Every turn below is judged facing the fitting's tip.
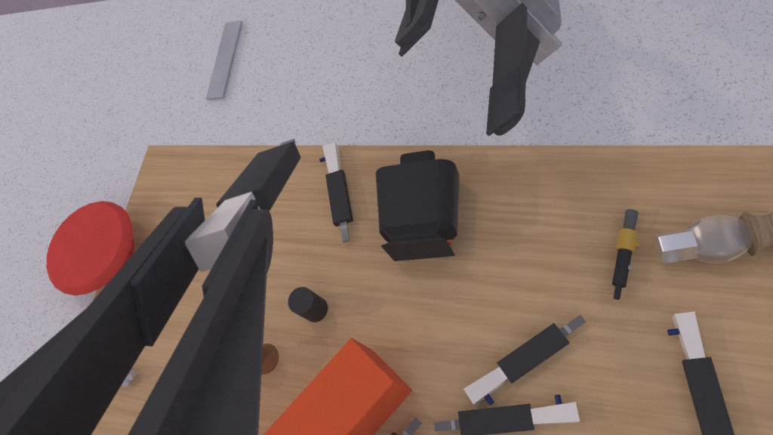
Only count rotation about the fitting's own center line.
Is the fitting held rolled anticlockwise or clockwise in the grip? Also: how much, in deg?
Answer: 21° clockwise
